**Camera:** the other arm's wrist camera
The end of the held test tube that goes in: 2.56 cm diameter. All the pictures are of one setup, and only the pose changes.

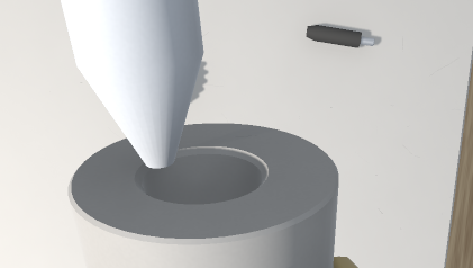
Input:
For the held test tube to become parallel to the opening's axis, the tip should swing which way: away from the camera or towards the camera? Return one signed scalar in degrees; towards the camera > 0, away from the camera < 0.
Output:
-2

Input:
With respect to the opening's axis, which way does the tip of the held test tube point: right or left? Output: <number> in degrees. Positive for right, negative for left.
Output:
2

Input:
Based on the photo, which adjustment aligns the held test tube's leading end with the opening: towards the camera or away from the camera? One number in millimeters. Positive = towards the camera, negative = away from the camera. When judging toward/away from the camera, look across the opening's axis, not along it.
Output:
6.4

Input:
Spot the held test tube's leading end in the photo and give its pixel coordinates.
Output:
(160, 162)

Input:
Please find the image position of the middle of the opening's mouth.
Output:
(202, 172)

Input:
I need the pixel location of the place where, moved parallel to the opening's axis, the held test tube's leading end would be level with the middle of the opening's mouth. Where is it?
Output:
(160, 163)

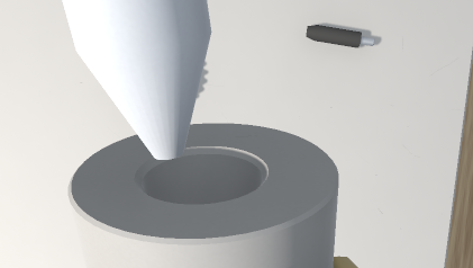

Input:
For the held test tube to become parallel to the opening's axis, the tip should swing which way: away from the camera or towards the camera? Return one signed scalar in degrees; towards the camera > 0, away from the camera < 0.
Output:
-3

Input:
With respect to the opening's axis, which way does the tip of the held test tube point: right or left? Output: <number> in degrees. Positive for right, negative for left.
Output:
5

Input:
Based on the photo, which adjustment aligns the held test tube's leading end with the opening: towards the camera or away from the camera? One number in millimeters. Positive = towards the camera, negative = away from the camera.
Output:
-0.6

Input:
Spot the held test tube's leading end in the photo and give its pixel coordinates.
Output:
(168, 154)

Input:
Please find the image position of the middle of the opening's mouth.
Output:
(202, 172)

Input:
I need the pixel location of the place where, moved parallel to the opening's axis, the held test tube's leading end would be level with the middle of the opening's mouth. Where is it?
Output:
(171, 175)

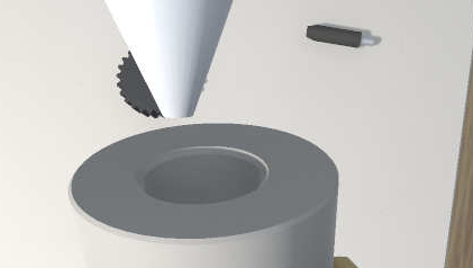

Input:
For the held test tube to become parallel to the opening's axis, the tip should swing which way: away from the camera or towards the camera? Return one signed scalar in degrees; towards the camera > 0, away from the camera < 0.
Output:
-10

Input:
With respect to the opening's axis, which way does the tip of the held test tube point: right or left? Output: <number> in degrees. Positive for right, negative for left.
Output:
-2

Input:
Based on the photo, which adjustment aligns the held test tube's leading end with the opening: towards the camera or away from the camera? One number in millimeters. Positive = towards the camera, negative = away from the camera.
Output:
3.7

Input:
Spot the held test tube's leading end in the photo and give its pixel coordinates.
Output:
(178, 115)

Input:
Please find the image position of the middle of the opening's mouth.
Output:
(202, 172)

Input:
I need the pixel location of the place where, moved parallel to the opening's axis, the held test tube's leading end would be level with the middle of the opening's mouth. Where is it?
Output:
(183, 166)

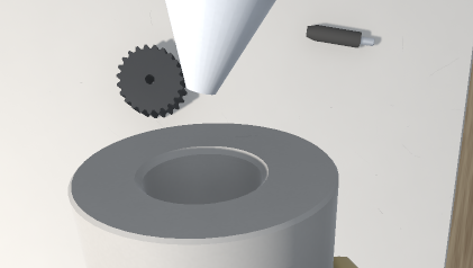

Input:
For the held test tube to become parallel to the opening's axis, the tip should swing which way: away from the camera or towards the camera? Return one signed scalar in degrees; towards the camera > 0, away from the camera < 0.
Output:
-6

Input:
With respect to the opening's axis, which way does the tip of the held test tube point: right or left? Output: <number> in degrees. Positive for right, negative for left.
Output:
-14

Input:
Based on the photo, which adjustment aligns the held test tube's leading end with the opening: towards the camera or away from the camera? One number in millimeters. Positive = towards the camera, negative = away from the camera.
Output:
6.2

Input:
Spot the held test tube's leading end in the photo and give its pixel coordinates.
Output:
(201, 90)

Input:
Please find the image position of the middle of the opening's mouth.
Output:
(202, 172)

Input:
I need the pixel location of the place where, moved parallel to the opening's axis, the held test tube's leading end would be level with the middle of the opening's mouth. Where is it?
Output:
(206, 160)

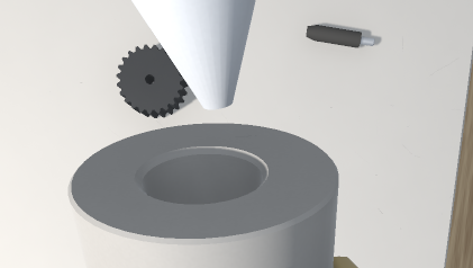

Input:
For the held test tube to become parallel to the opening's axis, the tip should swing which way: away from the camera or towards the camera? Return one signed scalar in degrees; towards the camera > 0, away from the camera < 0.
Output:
-3

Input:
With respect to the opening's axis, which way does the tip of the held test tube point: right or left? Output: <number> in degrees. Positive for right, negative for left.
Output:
7

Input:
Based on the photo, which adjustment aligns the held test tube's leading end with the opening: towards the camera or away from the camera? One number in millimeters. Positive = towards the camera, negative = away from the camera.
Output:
4.0

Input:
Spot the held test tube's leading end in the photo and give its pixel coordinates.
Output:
(218, 104)

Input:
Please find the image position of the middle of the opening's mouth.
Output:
(202, 172)

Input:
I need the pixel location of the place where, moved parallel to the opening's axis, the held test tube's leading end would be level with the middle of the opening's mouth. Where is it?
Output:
(221, 163)
